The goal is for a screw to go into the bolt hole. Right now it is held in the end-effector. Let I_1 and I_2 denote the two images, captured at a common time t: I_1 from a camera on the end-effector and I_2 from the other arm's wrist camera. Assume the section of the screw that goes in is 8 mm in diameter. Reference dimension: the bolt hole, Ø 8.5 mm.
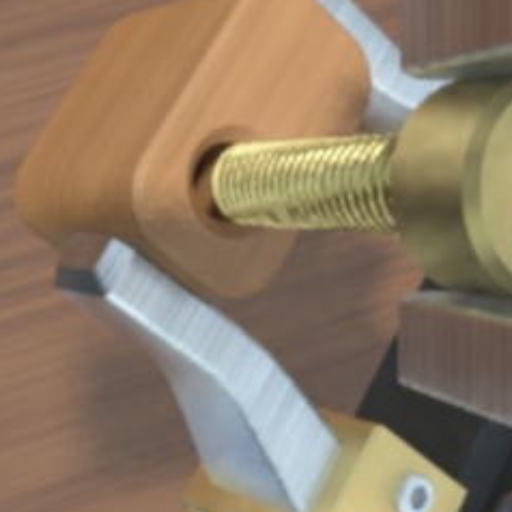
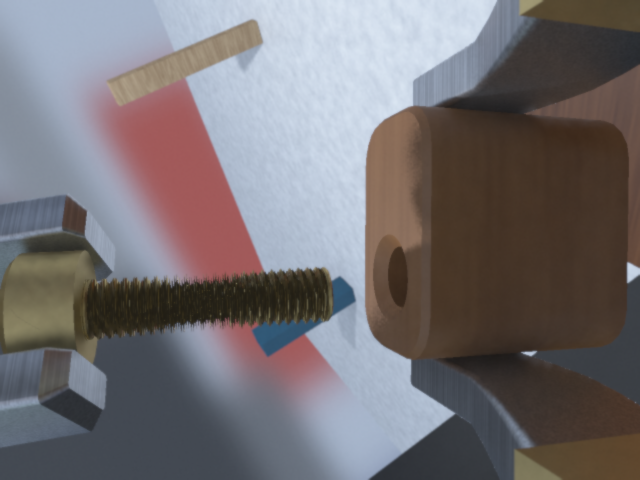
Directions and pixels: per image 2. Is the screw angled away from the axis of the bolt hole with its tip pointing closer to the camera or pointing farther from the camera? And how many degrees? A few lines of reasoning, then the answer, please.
Tip at [326, 293]
30 mm back along its center line: [100, 308]
If it were straight, that would be at [98, 300]
The difference has a component of 1.7 px farther from the camera
At about 1.05 px/mm, that's 1.7 / 1.05 = 1.6 mm
Its tail end leans asin(1.6 / 30) = 3° that way, so its tip points closer to the camera
Final answer: 3° closer
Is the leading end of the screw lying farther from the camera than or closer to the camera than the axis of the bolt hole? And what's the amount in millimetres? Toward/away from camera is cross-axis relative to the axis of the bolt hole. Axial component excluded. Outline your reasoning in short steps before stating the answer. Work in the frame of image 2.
Image 2: tip at [326, 293], bolt hole at [389, 276]
Image 1: tip at [245, 182], bolt hole at [235, 182]
Let g be the gap along the axis, d the offset away from image 2's camera, and s the offset downward in image 2
s ≈ 2.2 mm
In image 2 it looks 8.8 mm out along the axis: 0.92 g + 0.4 d - 0.01 s = 8.8
In image 1 it looks 1.0 mm out along the axis: 0.56 g - 0.72 d - 0.4 s = 1.0
Solving: g = 8.0 mm, d = 3.6 mm
Final answer: 3.6 mm farther
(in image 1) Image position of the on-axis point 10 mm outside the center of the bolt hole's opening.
[293, 181]
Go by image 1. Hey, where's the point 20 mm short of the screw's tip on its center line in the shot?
[374, 184]
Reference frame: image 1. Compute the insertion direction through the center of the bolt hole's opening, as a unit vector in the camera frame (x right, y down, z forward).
[-0.53, -0.01, 0.85]
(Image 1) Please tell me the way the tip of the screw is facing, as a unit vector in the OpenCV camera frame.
[-0.48, -0.02, 0.88]
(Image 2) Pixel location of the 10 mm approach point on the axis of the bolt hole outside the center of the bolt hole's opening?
[320, 278]
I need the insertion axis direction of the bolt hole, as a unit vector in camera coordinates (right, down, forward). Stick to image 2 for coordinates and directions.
[0.96, 0.00, 0.28]
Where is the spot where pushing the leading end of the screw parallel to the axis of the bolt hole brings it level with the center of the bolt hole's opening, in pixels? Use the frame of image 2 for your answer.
[379, 292]
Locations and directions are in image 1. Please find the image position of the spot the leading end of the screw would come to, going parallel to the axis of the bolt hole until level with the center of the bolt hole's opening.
[201, 182]
